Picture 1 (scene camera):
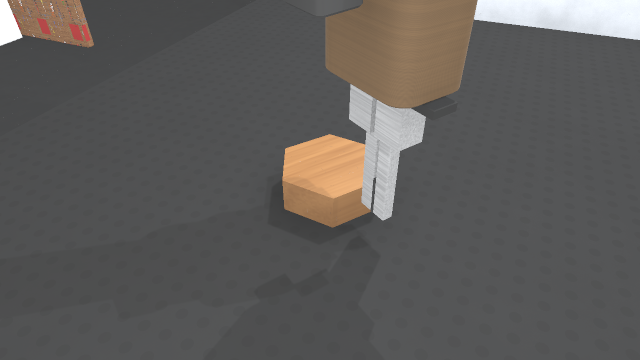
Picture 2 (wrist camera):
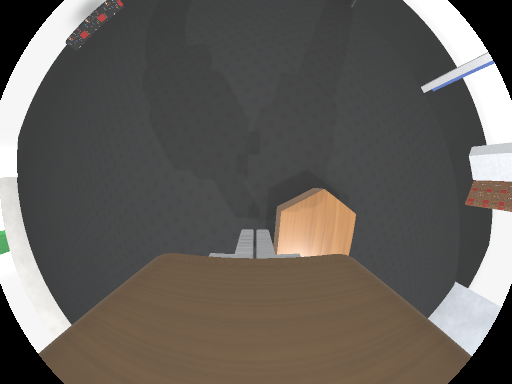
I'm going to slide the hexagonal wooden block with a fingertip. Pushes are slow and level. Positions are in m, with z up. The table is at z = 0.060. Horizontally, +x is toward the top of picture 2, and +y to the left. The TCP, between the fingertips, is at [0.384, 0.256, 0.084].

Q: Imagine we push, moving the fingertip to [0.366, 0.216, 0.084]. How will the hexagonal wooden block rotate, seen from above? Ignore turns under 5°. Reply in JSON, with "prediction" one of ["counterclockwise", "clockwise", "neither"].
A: {"prediction": "counterclockwise"}
